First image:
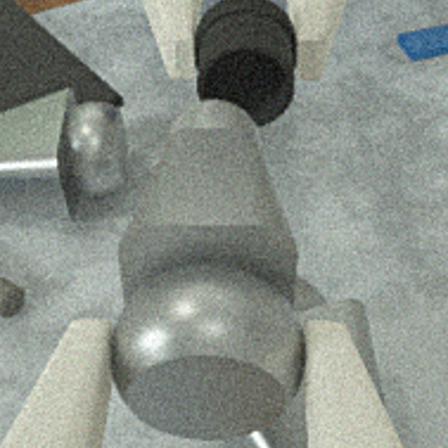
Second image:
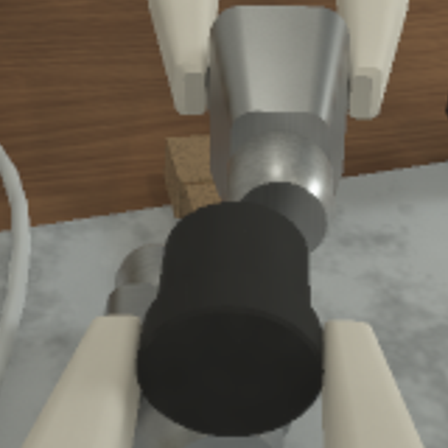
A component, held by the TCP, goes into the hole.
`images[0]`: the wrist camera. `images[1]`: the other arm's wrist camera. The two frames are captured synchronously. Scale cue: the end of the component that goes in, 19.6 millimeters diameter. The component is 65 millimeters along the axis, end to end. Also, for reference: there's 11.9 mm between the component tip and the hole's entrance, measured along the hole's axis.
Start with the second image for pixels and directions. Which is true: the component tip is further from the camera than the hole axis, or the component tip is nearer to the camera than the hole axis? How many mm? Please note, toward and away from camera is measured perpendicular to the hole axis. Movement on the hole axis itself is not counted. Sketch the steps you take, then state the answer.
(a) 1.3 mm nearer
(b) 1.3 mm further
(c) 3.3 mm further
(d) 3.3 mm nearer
The second image: tip at [279, 223], hole at [236, 256]
The first image: tip at [214, 127], hole at [246, 87]
Let g be the gap along the axis, d the offset away from the second image's camera, and s the offset to the right in the second image
s ≈ 6.9 mm
In the second image it looks 5.8 mm out along the axis: 0.68 g - 0.74 d + 0.02 s = 5.8
In the first image it looks 8.7 mm out along the axis: 0.5 g + 0.86 d - 0.01 s = 8.7
Solving: g = 11.9 mm, d = 3.3 mm
Final answer: c
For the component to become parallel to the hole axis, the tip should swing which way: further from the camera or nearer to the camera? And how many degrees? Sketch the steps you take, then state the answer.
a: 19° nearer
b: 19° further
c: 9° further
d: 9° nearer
Tip at [279, 223]
50 mm back along its center line: [277, 100]
If it were straight, that would be at [279, 68]
The difference has a component of 30.6 px further from the camera
At about 3.91 px/mm, that's 30.6 / 3.91 = 7.8 mm
Its rear end leans asin(7.8 / 50) = 9° that way, so its tip points nearer to the camera
Final answer: c
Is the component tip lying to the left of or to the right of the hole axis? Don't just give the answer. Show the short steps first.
Tip at [279, 223], hole at [236, 256]
Gap along the axis ≈ 11.9 mm
Pushed straight in, it lands at [279, 272]
Its miss has a component of 43.6 px to the right
Scale that way ≈ 6.31 px/mm
Offset = 43.6 / 6.31 = 6.9 mm
Final answer: Right
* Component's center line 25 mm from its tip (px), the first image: [212, 213]
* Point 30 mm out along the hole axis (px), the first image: [247, 163]
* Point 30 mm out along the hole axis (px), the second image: [242, 143]
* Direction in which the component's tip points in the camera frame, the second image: [-0.01, 0.36, -0.93]
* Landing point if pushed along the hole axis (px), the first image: [216, 99]
